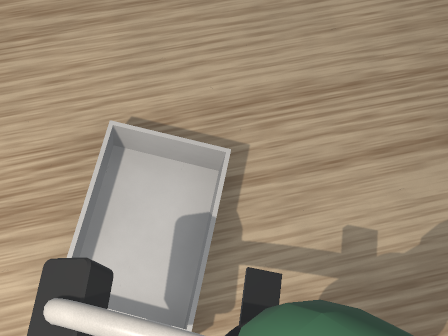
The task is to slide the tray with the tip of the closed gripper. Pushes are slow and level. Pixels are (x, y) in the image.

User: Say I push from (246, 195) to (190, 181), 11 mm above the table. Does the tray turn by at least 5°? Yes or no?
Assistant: Yes
